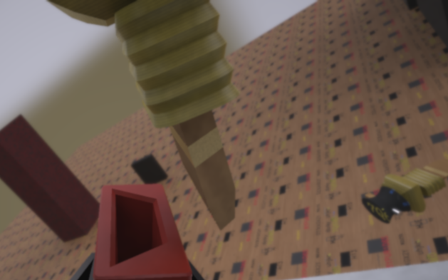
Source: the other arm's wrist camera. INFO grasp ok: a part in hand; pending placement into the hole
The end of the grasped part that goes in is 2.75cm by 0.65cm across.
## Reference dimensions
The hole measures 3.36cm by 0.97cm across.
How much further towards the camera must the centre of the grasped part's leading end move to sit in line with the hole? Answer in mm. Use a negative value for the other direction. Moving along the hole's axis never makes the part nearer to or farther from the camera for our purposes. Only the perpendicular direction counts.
3.6
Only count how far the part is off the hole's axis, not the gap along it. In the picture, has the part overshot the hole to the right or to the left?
It has overshot to the right.
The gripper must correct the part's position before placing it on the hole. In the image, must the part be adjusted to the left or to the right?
To the left
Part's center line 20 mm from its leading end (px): (191, 129)
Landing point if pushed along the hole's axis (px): (217, 216)
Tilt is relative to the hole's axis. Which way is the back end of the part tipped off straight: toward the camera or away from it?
The back end is tipped toward the camera.
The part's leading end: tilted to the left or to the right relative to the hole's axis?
Right
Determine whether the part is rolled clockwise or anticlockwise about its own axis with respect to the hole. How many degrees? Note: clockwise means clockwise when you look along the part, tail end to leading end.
0 deg
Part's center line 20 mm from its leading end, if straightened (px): (228, 121)
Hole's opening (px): (136, 218)
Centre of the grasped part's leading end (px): (218, 209)
